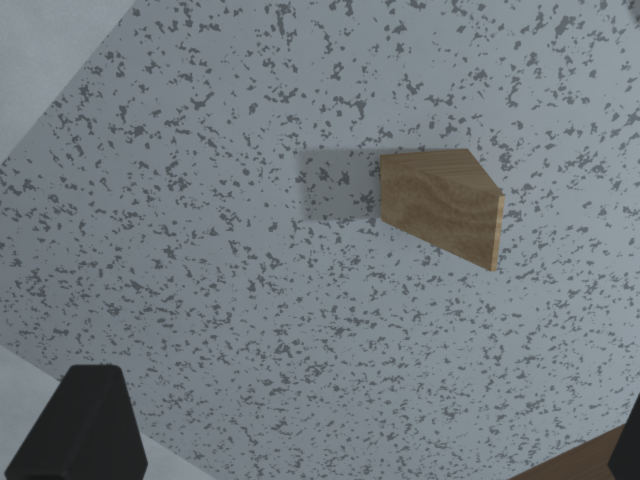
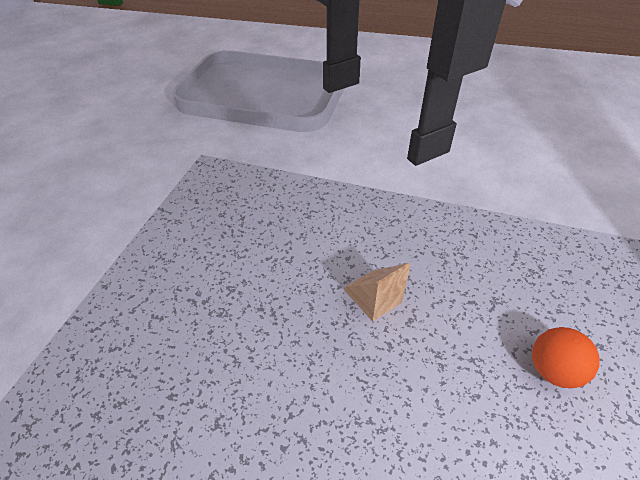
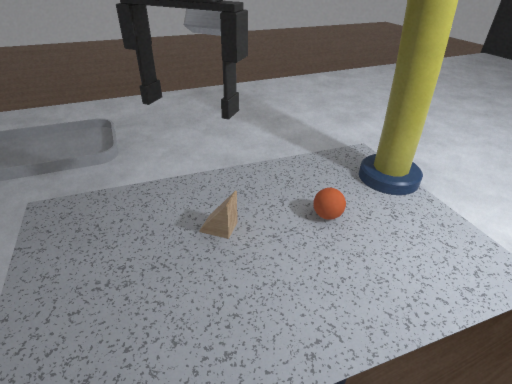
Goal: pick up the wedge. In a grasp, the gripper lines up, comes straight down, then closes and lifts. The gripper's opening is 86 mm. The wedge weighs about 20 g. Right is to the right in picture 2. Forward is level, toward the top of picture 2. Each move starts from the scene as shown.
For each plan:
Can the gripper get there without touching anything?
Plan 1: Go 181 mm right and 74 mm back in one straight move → Yes
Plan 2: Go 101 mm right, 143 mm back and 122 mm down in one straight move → Yes
